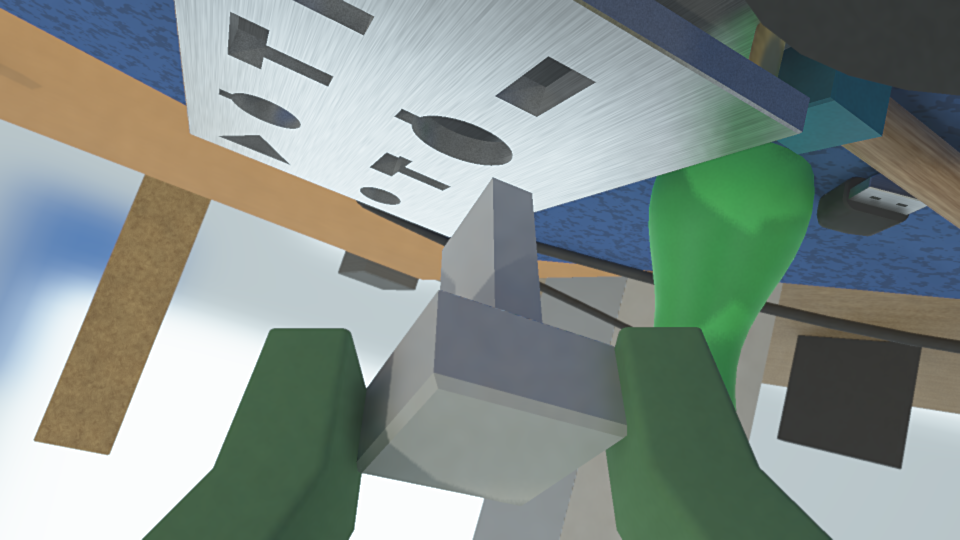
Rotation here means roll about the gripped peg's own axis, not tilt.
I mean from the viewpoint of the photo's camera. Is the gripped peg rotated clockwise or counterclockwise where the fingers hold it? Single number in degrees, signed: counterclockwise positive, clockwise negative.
-28
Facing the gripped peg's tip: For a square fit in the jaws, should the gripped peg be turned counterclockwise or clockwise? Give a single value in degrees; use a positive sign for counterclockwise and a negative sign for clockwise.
-28
